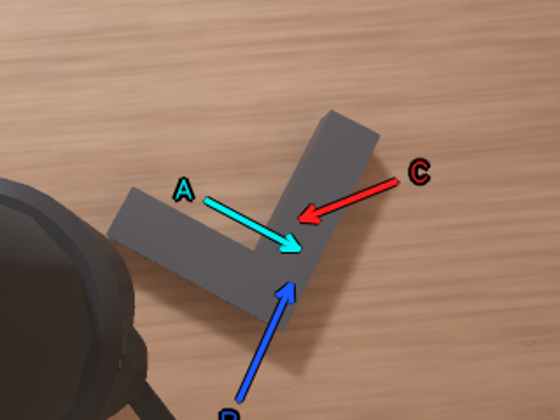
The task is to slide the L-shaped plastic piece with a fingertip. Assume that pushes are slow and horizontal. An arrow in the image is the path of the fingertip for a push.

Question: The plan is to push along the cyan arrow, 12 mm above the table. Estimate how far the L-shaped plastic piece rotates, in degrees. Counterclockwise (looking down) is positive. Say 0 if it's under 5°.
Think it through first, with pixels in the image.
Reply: The push goes from (206, 200) to (297, 248).
In the image, it goes mostly right.
The center of mass is at (255, 229).
The push's line passes through the center of mass.
Pushing right, through the center of mass, slides it with almost no turn.
Answer: 0
